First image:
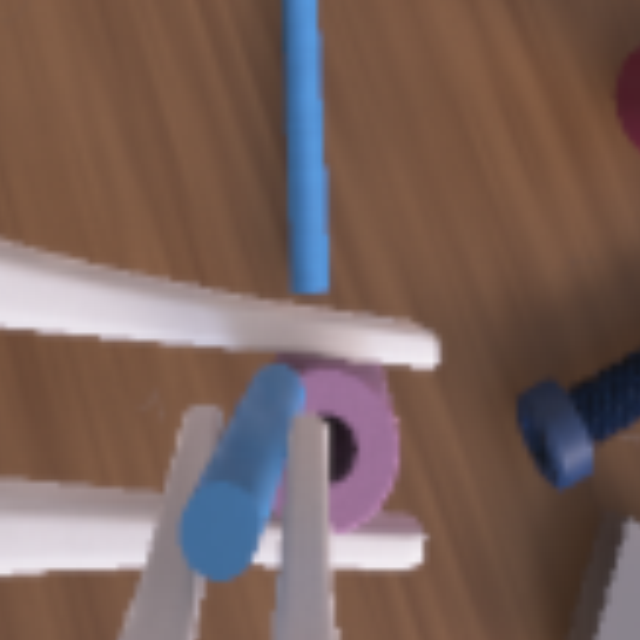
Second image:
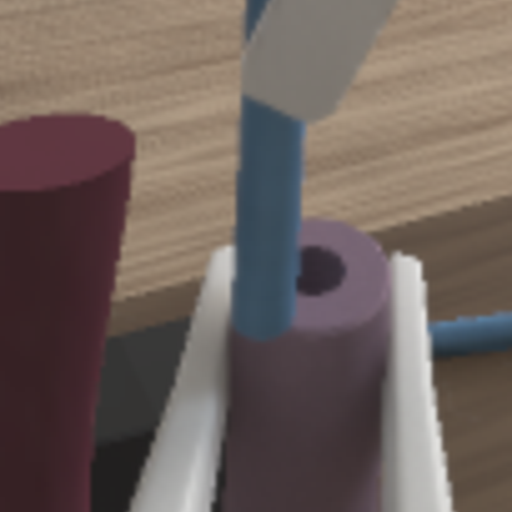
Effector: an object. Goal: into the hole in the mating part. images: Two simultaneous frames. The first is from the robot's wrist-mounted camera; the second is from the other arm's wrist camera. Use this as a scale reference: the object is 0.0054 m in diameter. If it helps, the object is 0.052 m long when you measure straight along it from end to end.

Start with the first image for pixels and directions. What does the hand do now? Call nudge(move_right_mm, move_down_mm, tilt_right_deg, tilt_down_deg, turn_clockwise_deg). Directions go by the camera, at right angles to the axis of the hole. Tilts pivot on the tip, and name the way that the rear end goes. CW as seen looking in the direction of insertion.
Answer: nudge(4.8, 4.3, 3, 0, 0)
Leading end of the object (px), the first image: (276, 396)
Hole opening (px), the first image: (326, 449)
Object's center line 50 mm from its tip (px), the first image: (223, 521)
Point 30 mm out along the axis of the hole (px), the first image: (328, 525)
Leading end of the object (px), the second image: (263, 312)
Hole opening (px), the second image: (313, 270)
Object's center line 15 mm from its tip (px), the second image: (271, 148)
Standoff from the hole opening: 0.3 mm
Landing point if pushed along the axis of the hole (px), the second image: (262, 315)
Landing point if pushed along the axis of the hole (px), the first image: (276, 395)
